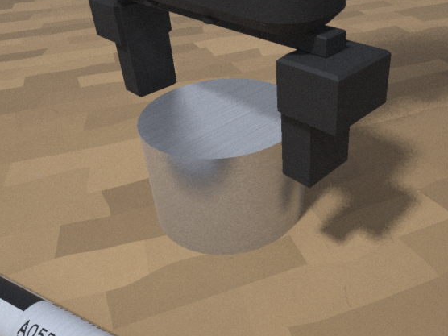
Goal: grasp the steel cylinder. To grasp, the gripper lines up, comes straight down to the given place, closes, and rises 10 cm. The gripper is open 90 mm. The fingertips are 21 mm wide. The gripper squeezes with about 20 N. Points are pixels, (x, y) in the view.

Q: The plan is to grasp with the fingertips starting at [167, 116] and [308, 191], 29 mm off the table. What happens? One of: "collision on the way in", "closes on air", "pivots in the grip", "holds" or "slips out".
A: holds
